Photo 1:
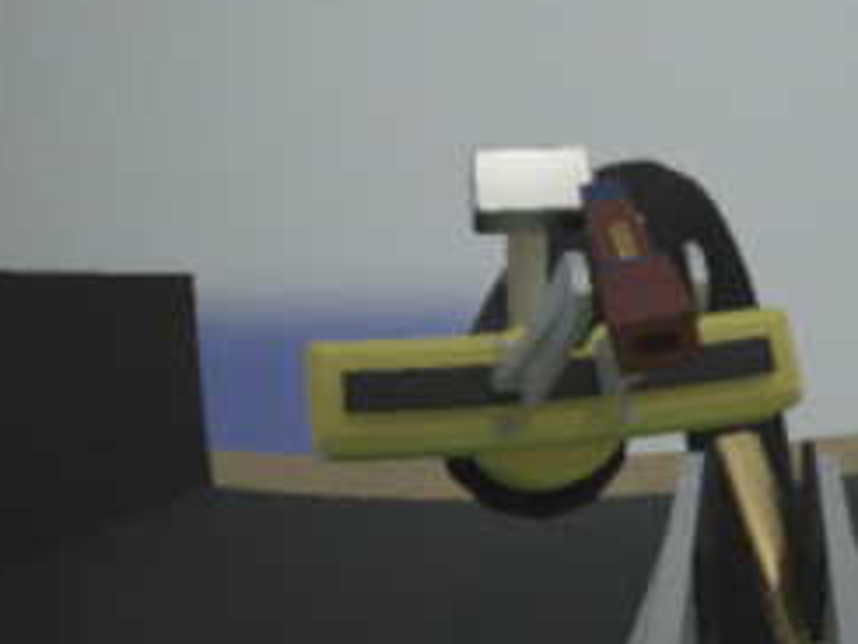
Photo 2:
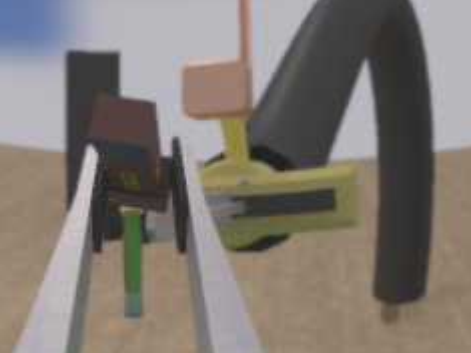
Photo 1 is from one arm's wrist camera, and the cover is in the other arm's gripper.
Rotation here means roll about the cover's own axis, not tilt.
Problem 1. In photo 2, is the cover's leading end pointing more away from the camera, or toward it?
away
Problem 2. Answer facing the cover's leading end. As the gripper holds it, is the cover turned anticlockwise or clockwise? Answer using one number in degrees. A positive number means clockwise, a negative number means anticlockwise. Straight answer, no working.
-11
